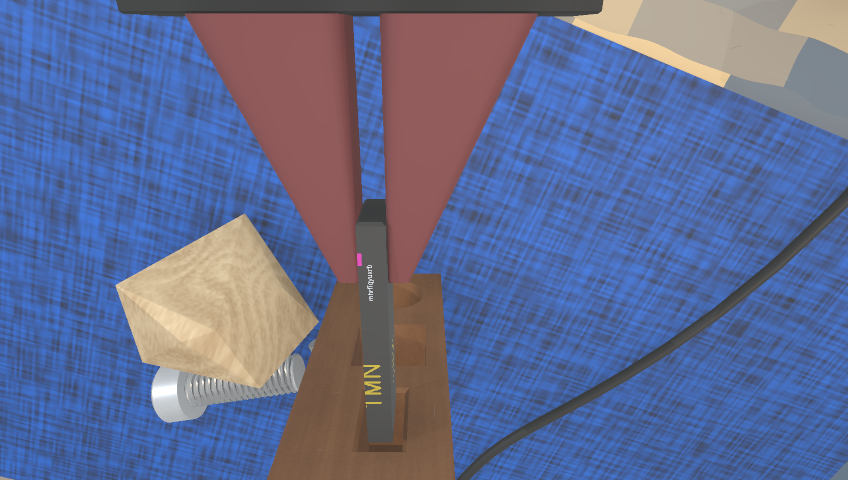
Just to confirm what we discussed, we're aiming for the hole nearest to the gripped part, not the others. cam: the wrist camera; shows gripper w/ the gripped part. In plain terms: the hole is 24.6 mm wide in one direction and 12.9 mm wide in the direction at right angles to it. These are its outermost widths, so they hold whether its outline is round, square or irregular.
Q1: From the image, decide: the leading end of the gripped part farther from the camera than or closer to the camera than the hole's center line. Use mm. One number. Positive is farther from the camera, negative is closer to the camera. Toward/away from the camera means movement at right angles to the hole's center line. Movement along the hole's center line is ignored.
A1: -3

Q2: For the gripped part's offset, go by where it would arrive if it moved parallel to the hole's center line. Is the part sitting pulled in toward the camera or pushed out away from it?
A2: Pulled in toward the camera, 3 mm.

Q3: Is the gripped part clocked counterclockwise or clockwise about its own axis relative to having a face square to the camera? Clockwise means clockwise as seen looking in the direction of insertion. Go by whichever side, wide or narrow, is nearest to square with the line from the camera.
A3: clockwise

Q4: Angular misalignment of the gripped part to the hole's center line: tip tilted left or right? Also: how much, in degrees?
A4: 0.0°

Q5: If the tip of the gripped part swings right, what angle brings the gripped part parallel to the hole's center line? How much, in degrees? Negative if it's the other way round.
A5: 0.0

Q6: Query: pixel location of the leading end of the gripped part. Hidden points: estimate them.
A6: (383, 420)

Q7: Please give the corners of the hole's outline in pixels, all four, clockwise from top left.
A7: (366, 390), (405, 390), (402, 448), (356, 448)

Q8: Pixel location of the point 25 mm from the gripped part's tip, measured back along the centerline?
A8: (380, 351)

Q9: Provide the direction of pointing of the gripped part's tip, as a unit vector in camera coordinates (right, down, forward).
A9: [0.00, 0.92, 0.39]

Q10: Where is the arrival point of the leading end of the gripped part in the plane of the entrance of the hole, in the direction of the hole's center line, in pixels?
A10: (383, 423)

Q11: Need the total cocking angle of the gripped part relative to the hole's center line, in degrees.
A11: 0.0
